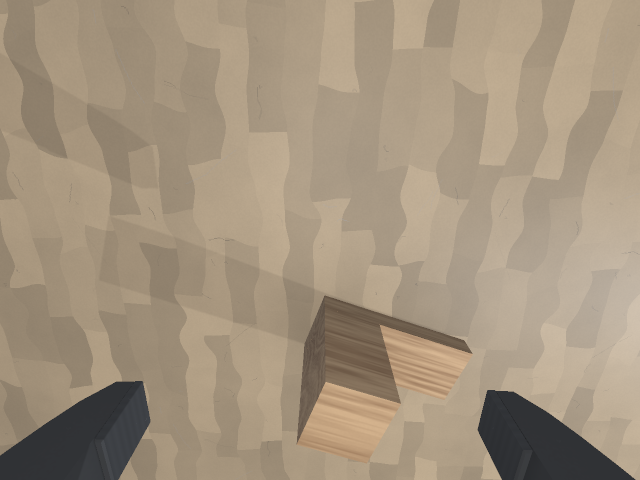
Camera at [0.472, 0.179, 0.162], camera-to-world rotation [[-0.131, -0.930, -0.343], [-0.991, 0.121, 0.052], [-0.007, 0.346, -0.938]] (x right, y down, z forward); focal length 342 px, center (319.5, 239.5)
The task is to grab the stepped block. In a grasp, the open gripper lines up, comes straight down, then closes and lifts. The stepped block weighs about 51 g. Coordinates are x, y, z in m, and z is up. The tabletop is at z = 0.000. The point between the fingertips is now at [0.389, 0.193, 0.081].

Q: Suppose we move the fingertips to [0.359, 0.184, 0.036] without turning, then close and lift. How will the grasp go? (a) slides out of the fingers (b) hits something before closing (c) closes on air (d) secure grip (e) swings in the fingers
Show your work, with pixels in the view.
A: Open fingertips: [233, 371] and [456, 376]
Their height above the table: 0.036 m
Way in: clear.
The fingers overlap it by 0.027 m from their tips.
Width at the pads: 0.036 m
Once gripped, the pads press on it about 5° from head-on.
Weight: about 51 g
Center of mass: [362, 364], 0.011 m horizontally from the middle of where it's gripped
The pads can hold that.
Answer: d

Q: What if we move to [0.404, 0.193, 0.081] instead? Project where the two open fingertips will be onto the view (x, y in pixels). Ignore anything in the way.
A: [131, 360] and [483, 369]

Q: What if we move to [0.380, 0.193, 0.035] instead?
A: [204, 333] and [434, 339]

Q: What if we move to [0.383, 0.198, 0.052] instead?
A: [174, 356] and [434, 363]

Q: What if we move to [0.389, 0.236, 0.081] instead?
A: [14, 414] and [341, 422]

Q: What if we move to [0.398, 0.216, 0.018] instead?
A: [157, 285] and [372, 291]
